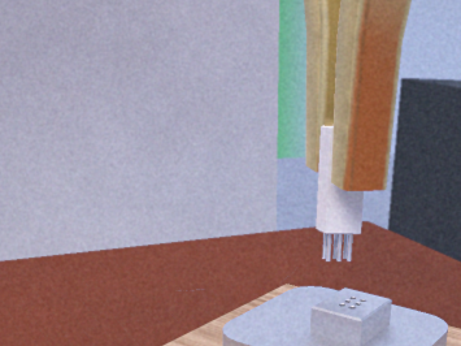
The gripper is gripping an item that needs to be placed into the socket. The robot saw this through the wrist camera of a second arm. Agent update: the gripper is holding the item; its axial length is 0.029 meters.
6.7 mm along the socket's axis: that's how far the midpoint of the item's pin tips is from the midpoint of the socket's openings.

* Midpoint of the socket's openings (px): (352, 302)
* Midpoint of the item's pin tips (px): (336, 259)
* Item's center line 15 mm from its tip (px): (340, 193)
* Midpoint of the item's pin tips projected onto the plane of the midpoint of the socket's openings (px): (335, 286)
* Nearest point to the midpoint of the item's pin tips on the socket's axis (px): (354, 274)
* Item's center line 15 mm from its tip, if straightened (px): (340, 194)
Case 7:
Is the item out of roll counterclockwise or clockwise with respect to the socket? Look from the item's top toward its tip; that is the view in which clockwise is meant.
Clockwise
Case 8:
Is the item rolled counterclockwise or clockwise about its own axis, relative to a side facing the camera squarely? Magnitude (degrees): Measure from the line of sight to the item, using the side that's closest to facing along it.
Counterclockwise, 22 degrees
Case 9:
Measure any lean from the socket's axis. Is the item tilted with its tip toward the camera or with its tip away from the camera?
It's tilted 7° with its tip toward the camera.
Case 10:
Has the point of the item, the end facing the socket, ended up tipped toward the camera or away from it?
Toward the camera
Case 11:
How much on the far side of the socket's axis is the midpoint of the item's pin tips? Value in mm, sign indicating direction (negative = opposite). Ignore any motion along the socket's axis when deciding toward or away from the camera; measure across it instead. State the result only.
9.2
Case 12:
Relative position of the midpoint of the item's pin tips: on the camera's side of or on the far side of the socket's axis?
Far side
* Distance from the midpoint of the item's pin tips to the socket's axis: 10.1 mm
